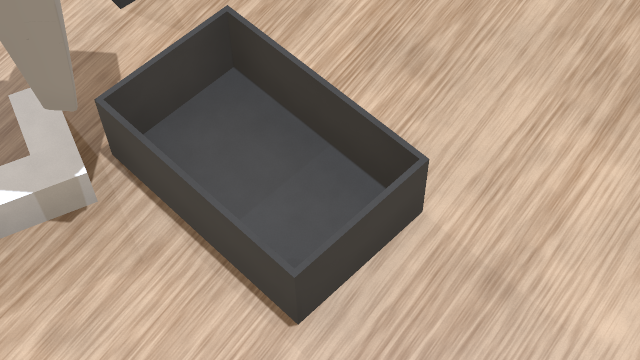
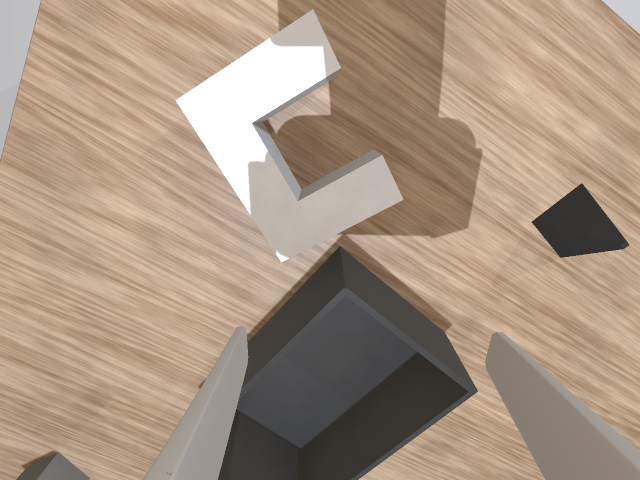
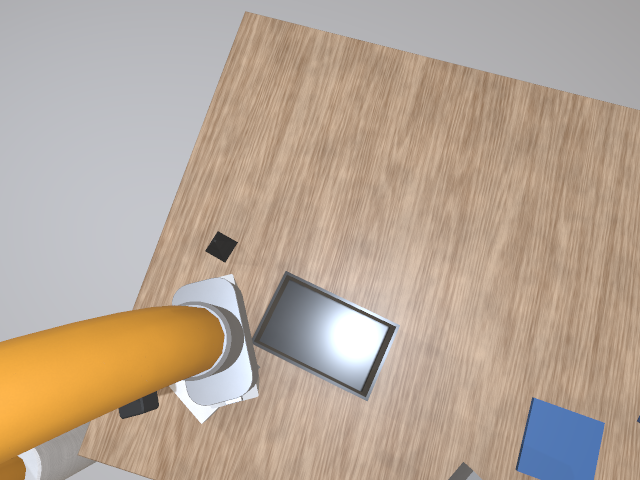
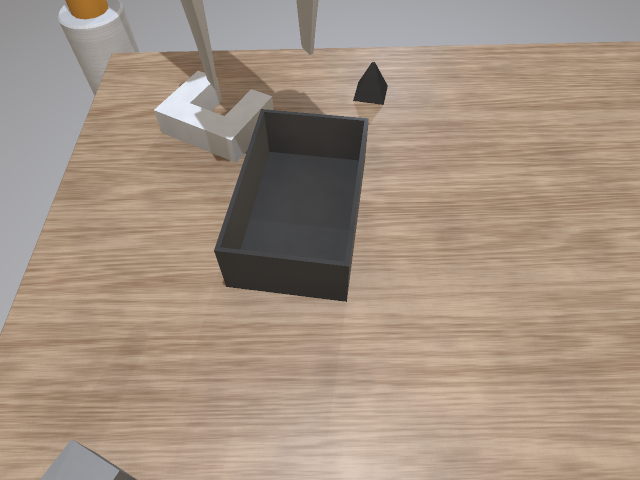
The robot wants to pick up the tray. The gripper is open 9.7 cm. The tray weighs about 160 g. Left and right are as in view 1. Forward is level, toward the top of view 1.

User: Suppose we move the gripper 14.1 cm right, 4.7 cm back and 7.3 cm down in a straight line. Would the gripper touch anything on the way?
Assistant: Yes
